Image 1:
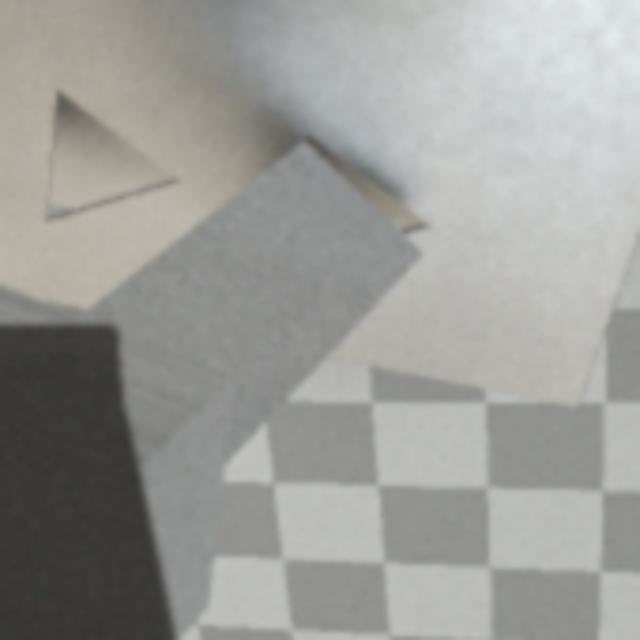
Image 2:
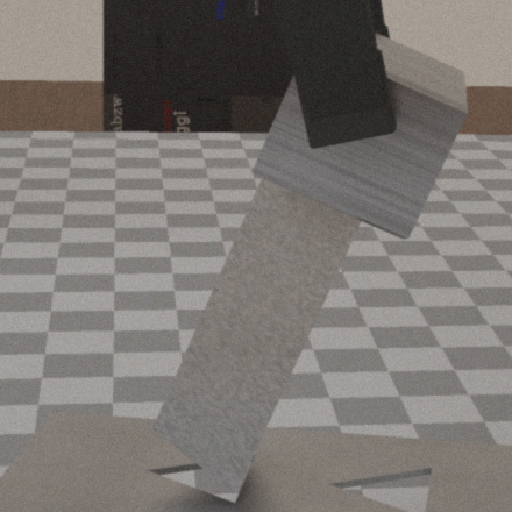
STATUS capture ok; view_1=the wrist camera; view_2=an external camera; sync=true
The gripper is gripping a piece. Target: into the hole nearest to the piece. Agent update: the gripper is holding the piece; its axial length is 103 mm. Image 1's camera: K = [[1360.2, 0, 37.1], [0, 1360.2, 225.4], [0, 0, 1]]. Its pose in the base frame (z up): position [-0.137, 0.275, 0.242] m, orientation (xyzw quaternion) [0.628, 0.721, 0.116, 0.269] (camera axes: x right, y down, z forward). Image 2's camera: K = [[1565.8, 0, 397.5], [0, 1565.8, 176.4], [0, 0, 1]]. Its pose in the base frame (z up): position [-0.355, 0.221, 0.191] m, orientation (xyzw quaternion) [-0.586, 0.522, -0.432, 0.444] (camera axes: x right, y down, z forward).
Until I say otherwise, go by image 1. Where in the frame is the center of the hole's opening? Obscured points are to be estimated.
[339, 209]
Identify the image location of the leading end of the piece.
[337, 225]
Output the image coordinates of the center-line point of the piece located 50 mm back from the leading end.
[187, 361]
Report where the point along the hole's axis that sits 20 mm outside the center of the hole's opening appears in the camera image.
[331, 272]
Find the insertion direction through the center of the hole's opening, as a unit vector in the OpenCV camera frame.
[0.24, -0.51, 0.83]
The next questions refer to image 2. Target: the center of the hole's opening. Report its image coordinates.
[212, 475]
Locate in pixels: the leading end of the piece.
[213, 454]
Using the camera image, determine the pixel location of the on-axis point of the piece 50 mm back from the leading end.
[296, 269]
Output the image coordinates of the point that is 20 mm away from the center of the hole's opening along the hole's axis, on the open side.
[213, 394]
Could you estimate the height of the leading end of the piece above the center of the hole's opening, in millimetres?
5 mm
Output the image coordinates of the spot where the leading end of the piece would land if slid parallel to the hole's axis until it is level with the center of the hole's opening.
[212, 475]
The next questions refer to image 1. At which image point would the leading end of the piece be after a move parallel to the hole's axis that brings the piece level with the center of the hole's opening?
[338, 209]
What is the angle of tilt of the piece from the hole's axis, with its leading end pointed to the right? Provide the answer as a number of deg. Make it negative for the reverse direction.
21
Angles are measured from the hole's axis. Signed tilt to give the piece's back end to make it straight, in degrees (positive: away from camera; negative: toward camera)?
+3°
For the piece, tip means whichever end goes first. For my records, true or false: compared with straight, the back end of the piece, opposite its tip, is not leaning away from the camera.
True
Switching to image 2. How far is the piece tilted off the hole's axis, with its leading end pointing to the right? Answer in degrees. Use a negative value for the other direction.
-21
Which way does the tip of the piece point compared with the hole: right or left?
Left
